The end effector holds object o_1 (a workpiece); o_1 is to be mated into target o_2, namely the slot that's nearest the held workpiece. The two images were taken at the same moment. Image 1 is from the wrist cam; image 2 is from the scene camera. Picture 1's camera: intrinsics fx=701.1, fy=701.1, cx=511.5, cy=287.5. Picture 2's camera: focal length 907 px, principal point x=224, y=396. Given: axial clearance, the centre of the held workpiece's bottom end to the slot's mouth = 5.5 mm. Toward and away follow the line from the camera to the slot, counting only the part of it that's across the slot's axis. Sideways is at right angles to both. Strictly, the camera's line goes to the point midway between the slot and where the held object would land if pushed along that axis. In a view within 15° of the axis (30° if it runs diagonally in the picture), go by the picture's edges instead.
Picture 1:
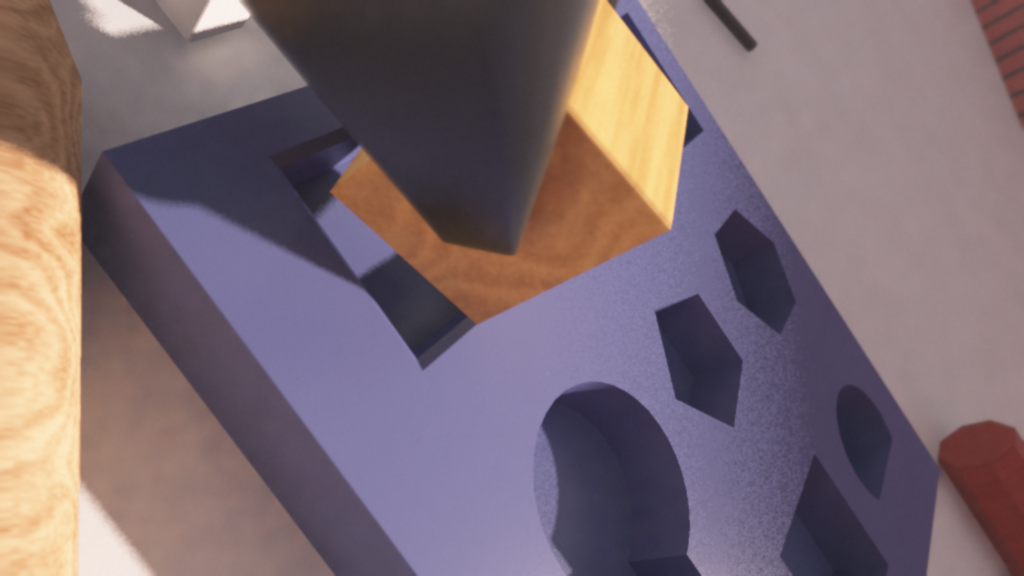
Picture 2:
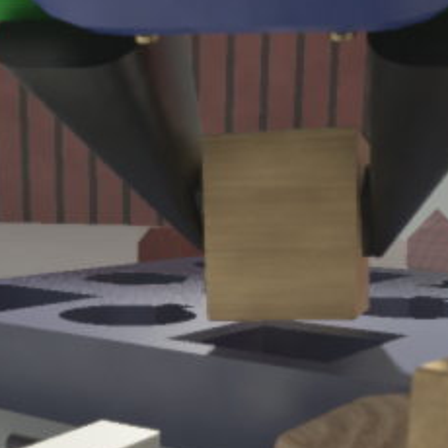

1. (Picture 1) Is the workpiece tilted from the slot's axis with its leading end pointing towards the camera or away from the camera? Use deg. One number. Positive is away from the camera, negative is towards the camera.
-5
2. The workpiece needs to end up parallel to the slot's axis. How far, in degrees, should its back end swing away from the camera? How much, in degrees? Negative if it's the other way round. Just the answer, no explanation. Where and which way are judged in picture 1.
-5
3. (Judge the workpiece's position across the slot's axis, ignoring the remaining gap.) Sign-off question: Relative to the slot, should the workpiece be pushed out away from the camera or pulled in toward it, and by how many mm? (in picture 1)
Out away from the camera, 0.8 mm
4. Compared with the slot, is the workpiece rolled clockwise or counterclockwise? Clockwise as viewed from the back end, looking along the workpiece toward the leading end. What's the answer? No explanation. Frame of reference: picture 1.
counterclockwise
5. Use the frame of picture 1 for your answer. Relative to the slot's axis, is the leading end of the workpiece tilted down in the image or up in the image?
up
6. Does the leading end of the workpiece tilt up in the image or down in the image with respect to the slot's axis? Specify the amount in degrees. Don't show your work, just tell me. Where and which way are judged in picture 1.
up, 3 degrees
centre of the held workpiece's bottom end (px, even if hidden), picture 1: x=437, y=202
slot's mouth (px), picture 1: x=426, y=217
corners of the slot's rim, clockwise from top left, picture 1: x=284, y=162, x=429, y=102, x=537, y=259, x=423, y=355
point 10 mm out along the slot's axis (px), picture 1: x=457, y=193
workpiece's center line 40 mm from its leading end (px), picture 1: x=608, y=86
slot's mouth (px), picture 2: x=290, y=336
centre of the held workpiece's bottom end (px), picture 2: x=292, y=315
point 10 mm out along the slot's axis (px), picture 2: x=291, y=296
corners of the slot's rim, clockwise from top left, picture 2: x=175, y=338, x=263, y=318, x=399, y=335, x=323, y=360
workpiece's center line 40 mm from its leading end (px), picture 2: x=290, y=146
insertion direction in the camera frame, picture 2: [-0.02, 0.97, 0.24]
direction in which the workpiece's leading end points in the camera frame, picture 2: [0.03, 0.99, 0.16]
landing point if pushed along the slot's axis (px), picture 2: x=291, y=337
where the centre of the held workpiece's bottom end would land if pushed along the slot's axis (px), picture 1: x=421, y=215
